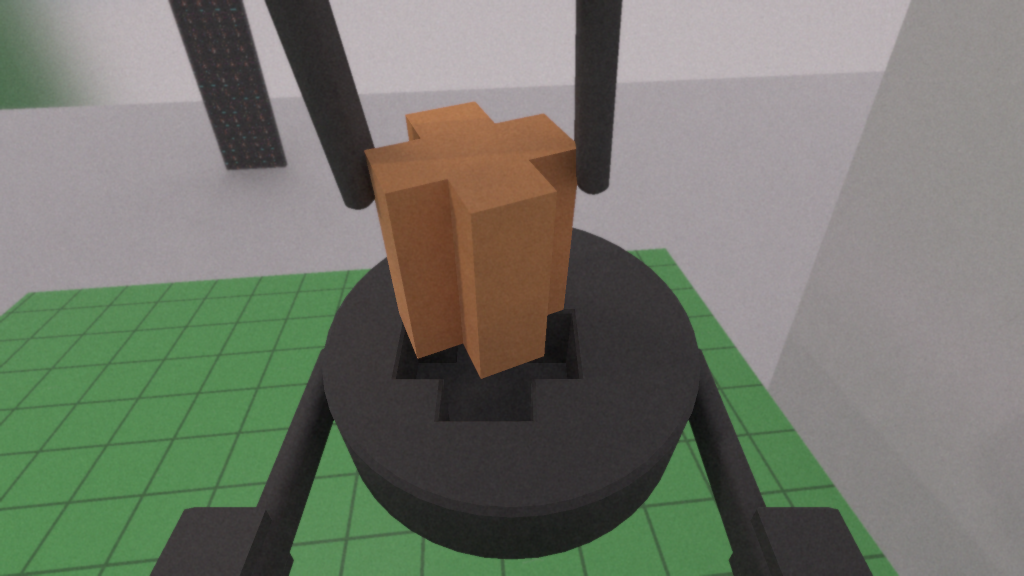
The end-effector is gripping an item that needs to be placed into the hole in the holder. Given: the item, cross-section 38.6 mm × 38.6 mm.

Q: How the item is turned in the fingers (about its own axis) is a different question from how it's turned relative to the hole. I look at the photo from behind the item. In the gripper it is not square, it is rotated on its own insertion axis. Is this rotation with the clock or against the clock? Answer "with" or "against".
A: against

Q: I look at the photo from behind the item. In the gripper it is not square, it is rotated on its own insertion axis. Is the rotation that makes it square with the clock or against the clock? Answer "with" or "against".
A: with

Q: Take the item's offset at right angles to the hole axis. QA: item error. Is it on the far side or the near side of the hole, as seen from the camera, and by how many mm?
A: Far side, 6.1 mm

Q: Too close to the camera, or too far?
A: Too far.

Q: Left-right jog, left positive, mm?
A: -1.4 mm

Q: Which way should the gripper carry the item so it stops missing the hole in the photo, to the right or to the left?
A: It should carry it to the right.

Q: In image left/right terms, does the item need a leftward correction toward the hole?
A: No

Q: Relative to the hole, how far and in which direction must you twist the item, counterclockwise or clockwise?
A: Twist it 24° clockwise.

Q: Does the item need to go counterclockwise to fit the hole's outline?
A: No
